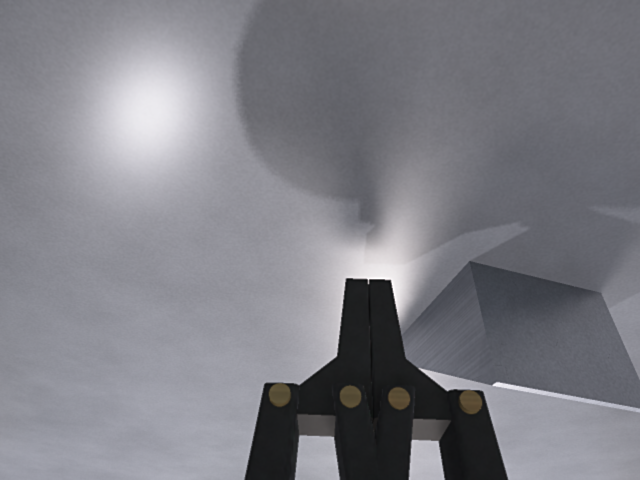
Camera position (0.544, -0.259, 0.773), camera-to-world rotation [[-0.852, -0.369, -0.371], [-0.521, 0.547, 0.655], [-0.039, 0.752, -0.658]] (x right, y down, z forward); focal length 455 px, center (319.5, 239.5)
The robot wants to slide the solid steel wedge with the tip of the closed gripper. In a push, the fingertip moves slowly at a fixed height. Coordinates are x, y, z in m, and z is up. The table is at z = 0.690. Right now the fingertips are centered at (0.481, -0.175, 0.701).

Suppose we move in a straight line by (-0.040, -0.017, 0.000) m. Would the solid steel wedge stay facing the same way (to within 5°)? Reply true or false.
false
